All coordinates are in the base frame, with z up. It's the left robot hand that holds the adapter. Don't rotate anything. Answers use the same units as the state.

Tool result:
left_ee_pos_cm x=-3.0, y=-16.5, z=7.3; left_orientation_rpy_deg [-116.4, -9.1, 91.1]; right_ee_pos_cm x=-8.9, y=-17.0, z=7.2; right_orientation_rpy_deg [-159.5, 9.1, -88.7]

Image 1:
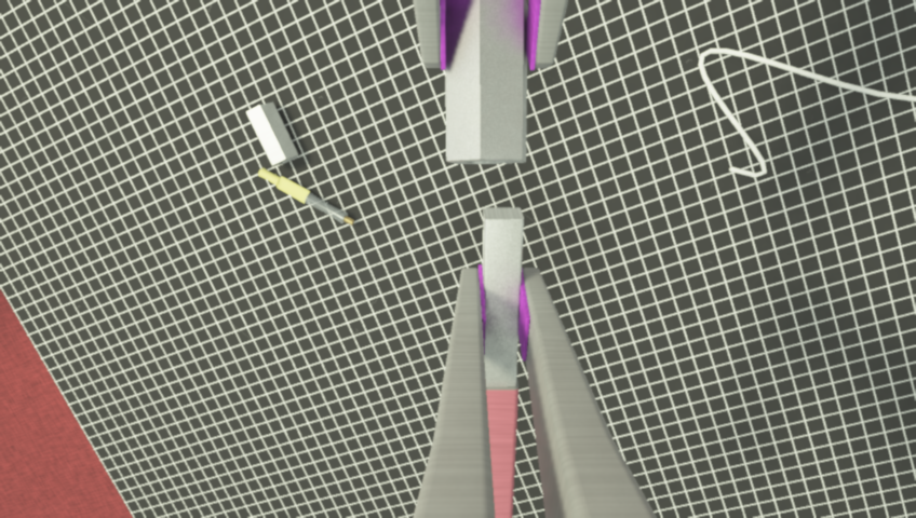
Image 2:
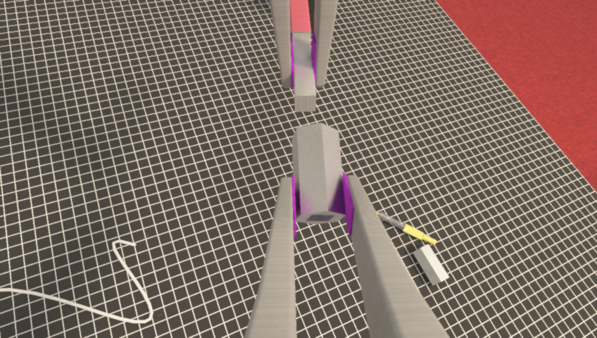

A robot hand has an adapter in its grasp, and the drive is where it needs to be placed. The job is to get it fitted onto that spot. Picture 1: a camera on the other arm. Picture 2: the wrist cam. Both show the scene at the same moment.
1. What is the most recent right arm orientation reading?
[-159.5, 9.1, -88.7]
